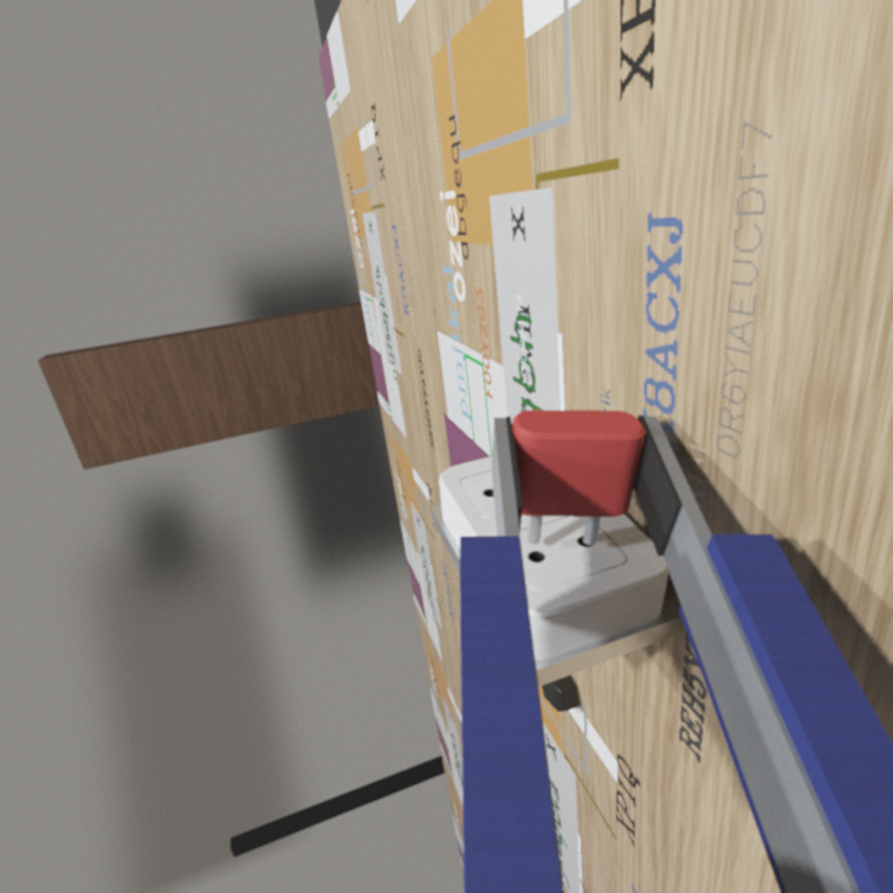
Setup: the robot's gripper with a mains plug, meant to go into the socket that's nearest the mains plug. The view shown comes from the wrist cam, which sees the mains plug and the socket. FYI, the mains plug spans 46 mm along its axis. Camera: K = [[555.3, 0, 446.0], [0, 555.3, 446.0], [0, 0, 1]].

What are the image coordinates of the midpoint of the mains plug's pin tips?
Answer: [561, 541]

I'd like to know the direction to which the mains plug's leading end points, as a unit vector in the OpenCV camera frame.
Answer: [0.00, 0.86, 0.51]

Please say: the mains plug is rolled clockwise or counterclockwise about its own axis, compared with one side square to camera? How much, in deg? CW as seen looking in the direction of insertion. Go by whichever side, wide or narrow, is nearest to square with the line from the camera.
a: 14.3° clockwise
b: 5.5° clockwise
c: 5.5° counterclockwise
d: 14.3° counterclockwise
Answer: d

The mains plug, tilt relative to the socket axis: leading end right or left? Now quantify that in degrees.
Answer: Left, 3.8°

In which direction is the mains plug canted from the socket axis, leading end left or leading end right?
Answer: Left

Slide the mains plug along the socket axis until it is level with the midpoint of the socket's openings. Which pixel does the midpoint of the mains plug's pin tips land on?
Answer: [561, 549]

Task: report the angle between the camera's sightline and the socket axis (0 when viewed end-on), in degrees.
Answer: 47.9°

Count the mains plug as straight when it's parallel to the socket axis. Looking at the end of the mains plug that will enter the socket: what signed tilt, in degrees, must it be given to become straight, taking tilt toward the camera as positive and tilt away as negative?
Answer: -2.1°

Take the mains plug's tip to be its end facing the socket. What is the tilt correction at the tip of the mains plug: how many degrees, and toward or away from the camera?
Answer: 2.1° away from the camera

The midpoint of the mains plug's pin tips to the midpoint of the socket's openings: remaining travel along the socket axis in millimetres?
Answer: 3.6 mm

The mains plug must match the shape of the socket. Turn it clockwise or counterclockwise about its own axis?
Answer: Counterclockwise

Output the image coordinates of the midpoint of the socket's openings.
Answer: [561, 549]

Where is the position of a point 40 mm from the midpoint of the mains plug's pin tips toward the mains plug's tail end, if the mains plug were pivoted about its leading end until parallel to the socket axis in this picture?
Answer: [566, 441]
